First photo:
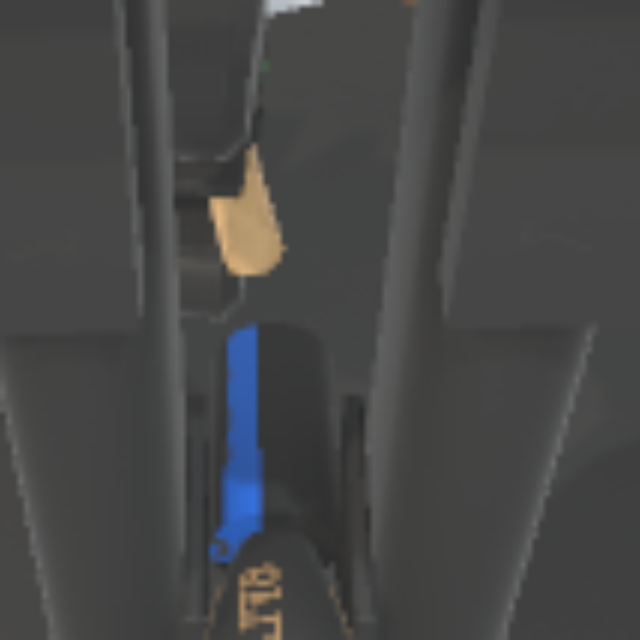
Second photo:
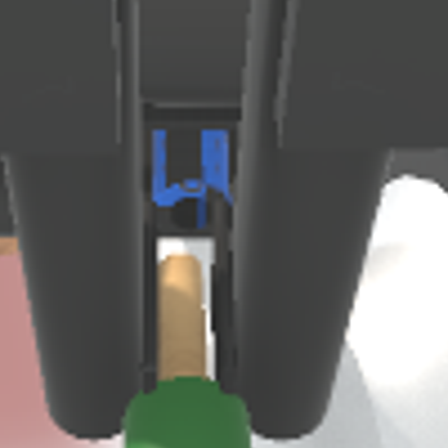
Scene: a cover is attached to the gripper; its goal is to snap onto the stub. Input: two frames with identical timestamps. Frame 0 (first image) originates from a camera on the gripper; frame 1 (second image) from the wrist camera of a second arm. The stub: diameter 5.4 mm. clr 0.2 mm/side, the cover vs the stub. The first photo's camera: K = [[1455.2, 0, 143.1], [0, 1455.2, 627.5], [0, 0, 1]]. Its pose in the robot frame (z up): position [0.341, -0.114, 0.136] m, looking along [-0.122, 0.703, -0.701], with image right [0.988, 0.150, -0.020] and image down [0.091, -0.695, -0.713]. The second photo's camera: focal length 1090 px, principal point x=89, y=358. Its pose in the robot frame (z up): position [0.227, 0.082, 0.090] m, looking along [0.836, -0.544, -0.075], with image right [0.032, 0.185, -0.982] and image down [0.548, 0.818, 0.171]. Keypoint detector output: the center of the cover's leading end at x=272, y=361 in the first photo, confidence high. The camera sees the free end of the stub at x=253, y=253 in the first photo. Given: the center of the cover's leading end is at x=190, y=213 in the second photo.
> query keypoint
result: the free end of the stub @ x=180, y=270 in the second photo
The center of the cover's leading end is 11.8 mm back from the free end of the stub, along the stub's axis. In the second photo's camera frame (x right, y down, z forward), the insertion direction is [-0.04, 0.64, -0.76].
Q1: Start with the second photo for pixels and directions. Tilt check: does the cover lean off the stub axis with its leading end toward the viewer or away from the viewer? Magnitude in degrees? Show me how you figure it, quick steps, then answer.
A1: Leading end at x=190, y=213
10 mm back along its center line: x=190, y=162
If it were straight, that would be at x=188, y=173
The difference has a component of 11.9 px toward the viewer
At about 6.47 px/mm, that's 11.9 / 6.47 = 1.8 mm
Its tail end leans asin(1.8 / 10) = 10° that way, so its leading end points away from the viewer
Answer: 10° away

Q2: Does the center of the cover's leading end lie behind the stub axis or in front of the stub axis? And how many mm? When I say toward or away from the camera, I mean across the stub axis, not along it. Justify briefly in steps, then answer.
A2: The second photo: leading end at x=190, y=213, stub at x=180, y=270
The first photo: leading end at x=272, y=361, stub at x=253, y=253
Let g be the gap along the axis, d the offset away from the second photo's camera, and s the offset to the right in the second photo
s ≈ 1.7 mm
In the second photo it looks 7.3 mm out along the axis: 0.58 g - 0.81 d + 0.01 s = 7.3
In the first photo it looks 9.3 mm out along the axis: 0.69 g + 0.21 d + 0.69 s = 9.3
Solving: g = 11.9 mm, d = -0.5 mm
Answer: 0.5 mm in front

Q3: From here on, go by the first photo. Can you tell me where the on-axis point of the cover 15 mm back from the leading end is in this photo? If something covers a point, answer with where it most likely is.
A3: x=274, y=499

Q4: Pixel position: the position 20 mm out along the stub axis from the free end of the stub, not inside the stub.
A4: x=299, y=418

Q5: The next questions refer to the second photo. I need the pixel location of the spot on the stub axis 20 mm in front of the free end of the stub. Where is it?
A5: x=176, y=184

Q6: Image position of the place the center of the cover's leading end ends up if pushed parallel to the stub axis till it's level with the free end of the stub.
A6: x=193, y=266

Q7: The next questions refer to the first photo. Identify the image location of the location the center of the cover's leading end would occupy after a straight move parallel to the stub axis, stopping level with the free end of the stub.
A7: x=246, y=268

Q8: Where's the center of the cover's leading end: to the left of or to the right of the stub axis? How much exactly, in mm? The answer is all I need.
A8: 1.0 mm left

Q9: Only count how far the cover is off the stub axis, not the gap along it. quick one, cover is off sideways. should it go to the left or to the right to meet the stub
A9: to the right
